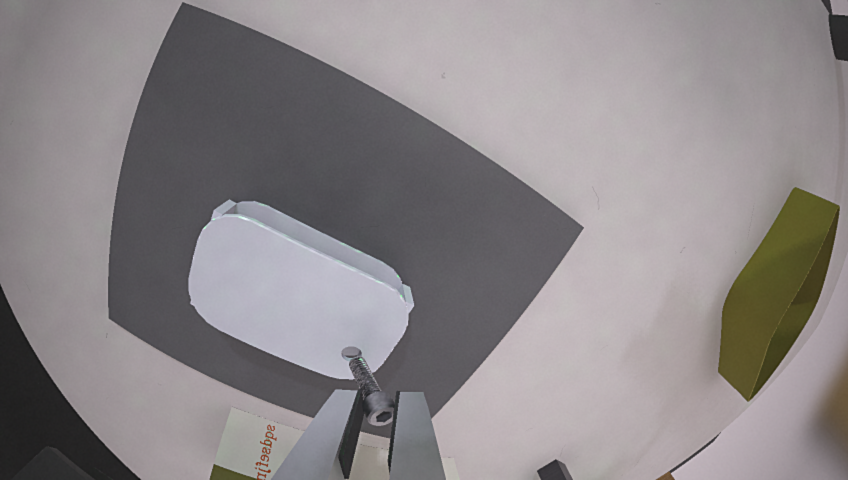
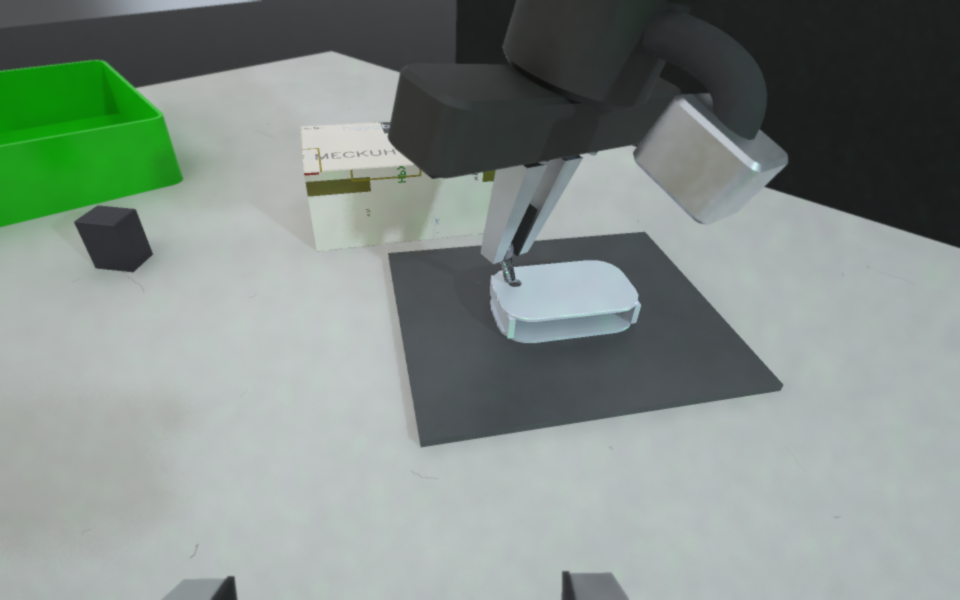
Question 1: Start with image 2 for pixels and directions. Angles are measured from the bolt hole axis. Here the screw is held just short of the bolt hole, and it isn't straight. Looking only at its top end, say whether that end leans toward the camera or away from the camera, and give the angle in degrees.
Toward the camera, 14°
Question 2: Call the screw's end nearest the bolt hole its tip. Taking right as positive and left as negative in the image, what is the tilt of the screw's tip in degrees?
12°
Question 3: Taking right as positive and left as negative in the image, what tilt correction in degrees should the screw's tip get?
-12°
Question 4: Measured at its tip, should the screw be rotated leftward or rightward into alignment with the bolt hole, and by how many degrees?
Leftward, 12°
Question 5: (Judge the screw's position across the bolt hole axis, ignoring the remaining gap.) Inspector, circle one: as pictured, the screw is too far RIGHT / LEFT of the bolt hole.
Left
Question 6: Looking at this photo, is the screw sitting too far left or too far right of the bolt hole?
It's sitting too far left.
